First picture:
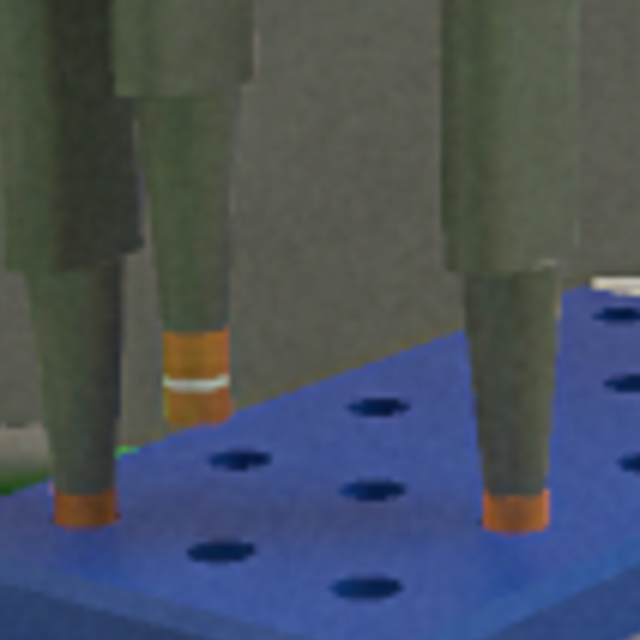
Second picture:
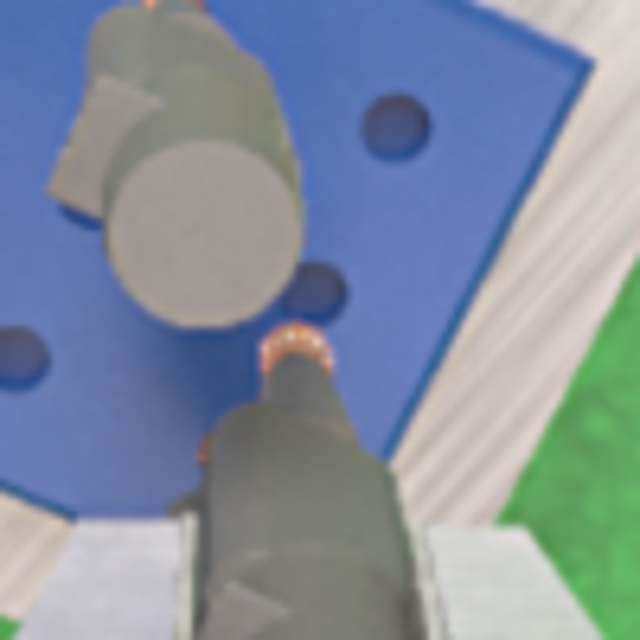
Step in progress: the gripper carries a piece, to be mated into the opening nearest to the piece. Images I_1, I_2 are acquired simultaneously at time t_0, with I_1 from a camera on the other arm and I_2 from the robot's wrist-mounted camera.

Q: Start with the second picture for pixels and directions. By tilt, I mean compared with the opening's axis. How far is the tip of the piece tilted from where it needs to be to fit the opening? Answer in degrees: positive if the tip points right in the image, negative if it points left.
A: +3°

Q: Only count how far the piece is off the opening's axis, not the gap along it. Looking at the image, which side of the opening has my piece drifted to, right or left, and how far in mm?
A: Left, 2.8 mm

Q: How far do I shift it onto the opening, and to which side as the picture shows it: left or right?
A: 2.8 mm to the right

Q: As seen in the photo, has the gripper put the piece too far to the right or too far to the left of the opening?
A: It has put it too far to the left.

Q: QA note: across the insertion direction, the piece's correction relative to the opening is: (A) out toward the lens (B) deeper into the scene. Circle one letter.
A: A

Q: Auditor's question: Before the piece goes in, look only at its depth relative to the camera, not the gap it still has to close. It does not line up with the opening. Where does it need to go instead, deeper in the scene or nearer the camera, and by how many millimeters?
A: Nearer the camera, 1.7 mm

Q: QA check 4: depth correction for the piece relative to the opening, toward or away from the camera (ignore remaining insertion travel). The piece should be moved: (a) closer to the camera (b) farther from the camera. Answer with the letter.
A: a
